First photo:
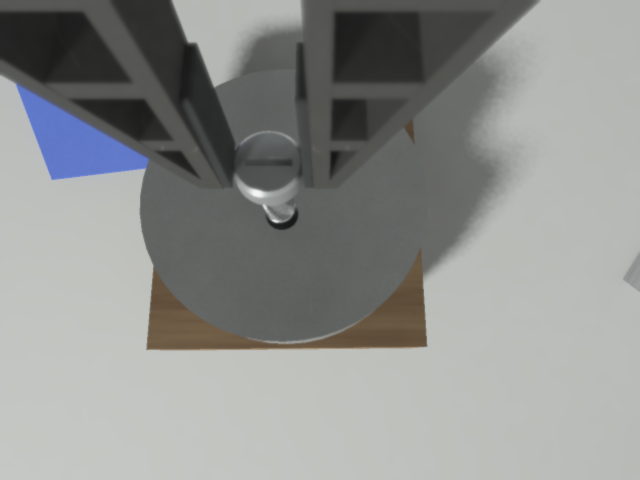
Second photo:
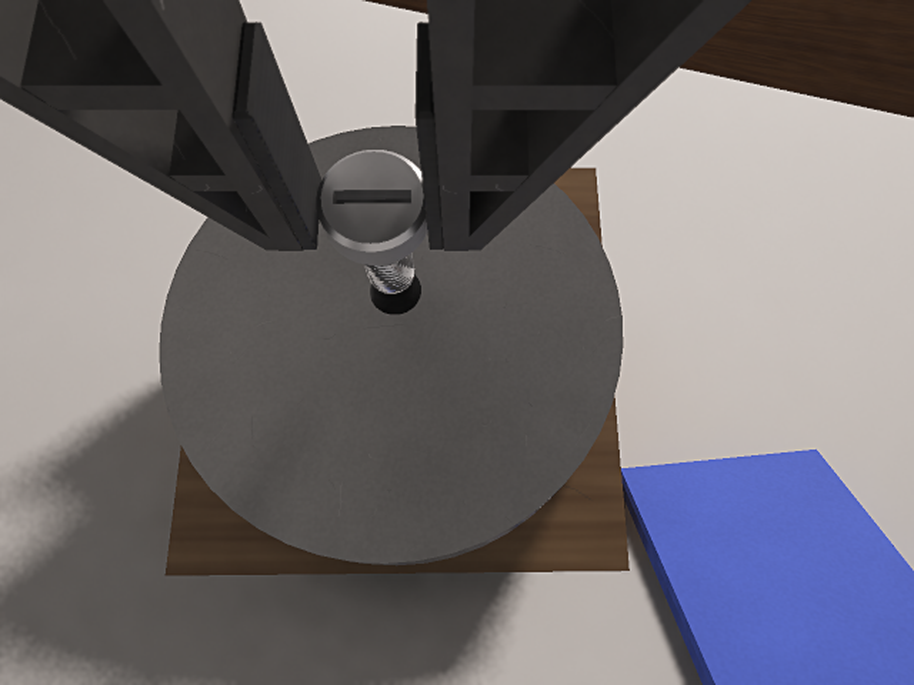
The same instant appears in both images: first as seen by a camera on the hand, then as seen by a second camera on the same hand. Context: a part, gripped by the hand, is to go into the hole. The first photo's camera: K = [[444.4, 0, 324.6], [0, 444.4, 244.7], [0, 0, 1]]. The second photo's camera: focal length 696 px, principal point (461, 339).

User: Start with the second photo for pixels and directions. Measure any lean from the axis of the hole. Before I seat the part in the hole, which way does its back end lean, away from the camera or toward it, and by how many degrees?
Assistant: Toward the camera, by 2.6 degrees.
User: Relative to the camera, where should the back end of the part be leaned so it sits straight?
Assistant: Away from the camera
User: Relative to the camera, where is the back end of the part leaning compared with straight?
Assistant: Toward the camera
